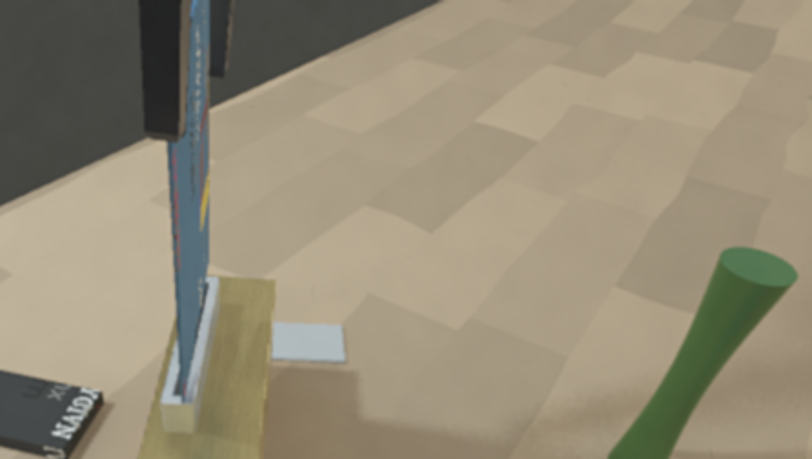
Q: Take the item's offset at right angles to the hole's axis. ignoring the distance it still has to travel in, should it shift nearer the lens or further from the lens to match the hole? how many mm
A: further from the lens, 5 mm
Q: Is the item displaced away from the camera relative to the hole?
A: No
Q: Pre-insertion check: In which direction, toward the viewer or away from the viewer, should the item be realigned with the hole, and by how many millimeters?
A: Away from the viewer, 5 mm
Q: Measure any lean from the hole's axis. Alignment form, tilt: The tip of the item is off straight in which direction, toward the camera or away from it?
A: The tip is off straight by 12° away from the camera.
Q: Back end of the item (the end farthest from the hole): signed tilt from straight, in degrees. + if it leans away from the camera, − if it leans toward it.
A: -12°
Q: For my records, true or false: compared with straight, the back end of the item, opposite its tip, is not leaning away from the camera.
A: True
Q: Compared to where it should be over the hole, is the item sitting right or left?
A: right
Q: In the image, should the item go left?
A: Yes
